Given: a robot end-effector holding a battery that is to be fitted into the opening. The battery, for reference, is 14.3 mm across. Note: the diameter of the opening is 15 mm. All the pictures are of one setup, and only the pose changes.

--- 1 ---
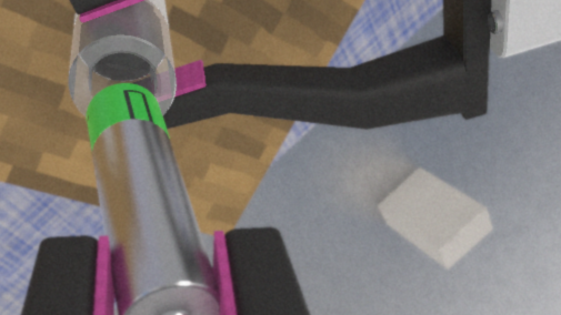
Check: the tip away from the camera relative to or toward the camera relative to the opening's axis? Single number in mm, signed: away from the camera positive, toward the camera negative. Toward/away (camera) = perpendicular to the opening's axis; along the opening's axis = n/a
-4
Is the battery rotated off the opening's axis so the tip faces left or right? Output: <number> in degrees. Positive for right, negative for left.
-7
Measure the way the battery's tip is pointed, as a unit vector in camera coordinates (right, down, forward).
[-0.22, -0.69, 0.69]
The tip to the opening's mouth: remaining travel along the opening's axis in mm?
17 mm

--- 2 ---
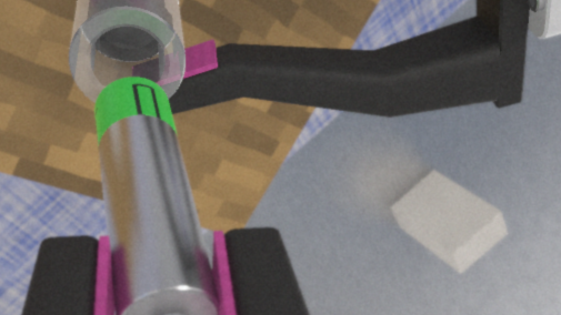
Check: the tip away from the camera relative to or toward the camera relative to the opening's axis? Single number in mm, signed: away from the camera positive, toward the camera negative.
3
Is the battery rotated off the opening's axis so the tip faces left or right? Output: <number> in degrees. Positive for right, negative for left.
-6
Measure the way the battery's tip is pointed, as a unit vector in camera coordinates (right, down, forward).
[-0.18, -0.72, 0.67]
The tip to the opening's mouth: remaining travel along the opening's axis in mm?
11 mm

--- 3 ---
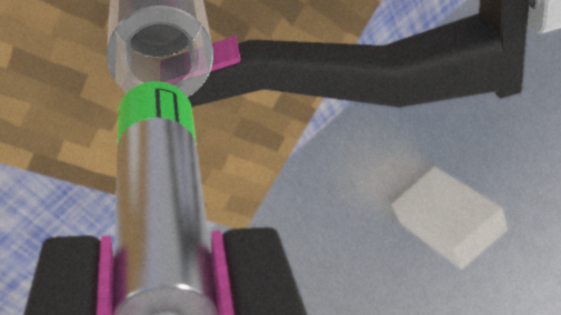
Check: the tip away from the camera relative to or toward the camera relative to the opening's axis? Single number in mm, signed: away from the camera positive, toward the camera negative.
0
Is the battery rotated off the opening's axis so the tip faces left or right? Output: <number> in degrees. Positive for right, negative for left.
0
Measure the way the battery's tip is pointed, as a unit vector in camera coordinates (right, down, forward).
[-0.08, -0.71, 0.70]
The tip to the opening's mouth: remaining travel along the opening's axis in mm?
21 mm

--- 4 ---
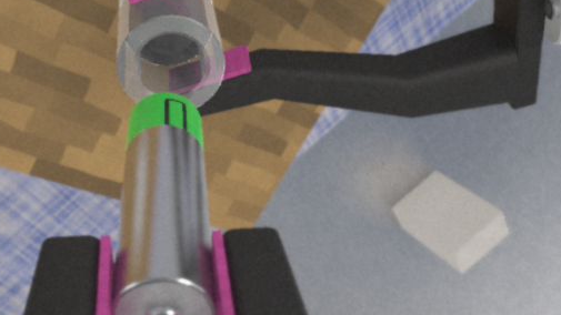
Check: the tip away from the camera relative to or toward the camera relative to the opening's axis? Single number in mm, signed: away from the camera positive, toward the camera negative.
3
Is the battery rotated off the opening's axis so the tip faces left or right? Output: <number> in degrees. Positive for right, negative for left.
2
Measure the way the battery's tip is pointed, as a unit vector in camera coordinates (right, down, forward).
[-0.04, -0.66, 0.75]
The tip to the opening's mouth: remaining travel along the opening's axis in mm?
17 mm

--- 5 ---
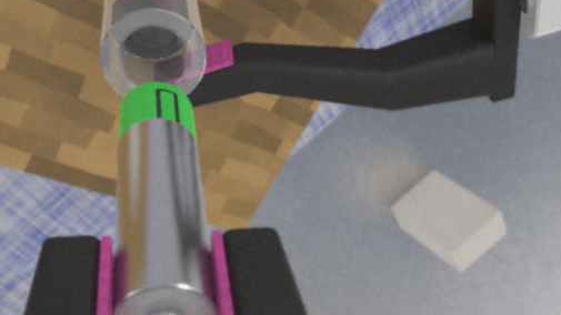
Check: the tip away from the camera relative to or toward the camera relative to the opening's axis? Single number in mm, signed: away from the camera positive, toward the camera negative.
0
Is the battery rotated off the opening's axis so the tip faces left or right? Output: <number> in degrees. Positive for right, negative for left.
0
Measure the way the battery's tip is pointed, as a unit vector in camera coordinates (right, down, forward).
[-0.08, -0.71, 0.71]
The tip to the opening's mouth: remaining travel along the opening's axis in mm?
21 mm

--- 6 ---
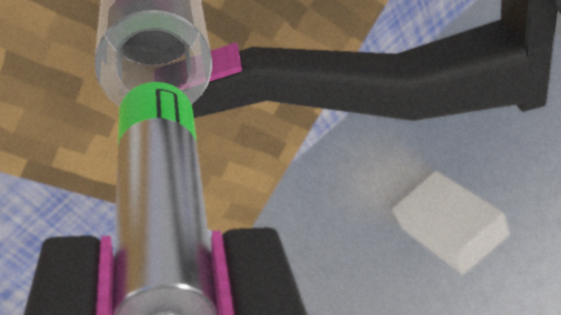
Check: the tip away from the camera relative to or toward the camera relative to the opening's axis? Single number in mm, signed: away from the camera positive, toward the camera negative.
5
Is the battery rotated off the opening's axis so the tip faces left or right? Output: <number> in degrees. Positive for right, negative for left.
0
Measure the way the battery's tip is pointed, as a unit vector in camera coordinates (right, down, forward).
[-0.08, -0.71, 0.71]
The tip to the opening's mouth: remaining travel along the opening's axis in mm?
9 mm

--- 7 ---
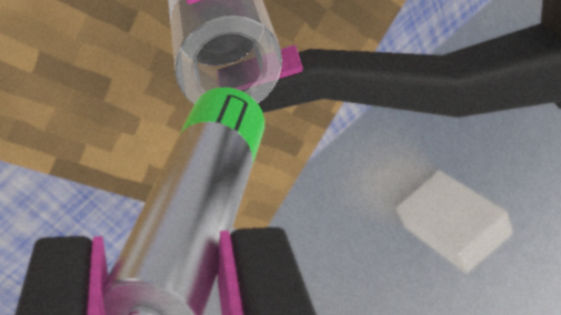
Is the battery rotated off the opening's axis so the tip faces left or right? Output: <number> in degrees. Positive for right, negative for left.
18
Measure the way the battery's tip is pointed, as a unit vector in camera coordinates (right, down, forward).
[0.26, -0.67, 0.69]
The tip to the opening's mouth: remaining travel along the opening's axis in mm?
19 mm
